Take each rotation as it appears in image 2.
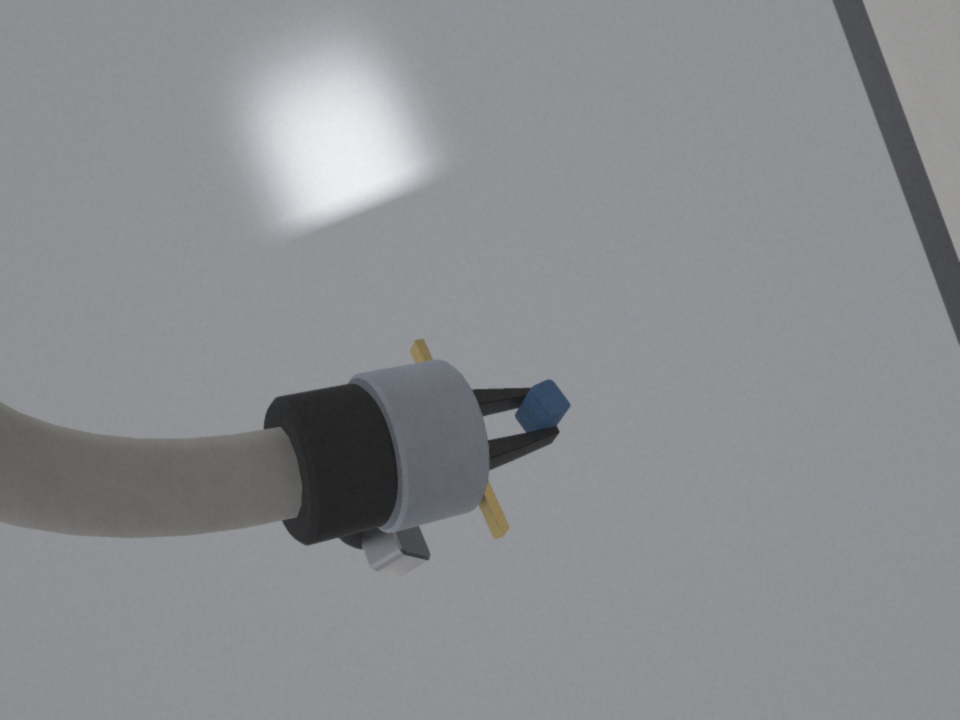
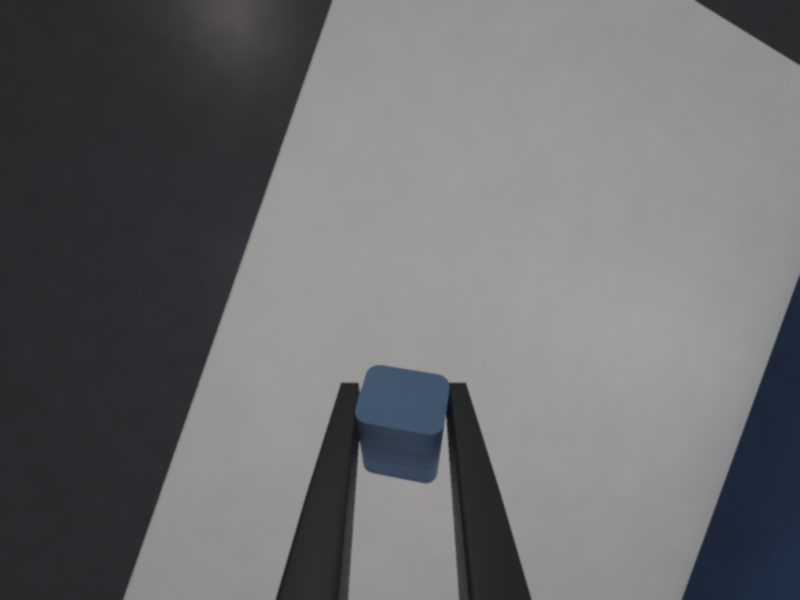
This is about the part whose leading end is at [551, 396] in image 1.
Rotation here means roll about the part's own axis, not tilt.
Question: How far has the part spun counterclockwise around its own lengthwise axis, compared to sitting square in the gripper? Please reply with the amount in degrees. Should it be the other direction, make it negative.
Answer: -11

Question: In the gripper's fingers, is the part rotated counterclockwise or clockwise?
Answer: clockwise

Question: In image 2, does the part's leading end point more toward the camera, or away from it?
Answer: away
